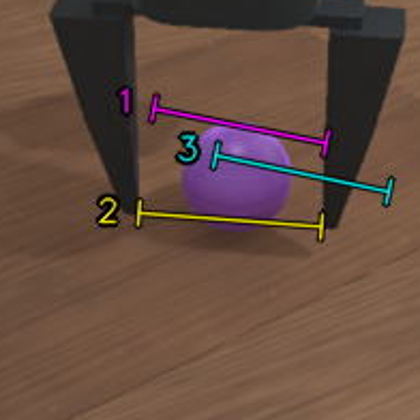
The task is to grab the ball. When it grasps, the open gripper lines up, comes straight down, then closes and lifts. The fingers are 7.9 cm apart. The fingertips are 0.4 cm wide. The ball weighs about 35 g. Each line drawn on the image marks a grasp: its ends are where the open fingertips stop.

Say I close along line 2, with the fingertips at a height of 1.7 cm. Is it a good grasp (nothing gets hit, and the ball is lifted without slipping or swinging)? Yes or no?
No
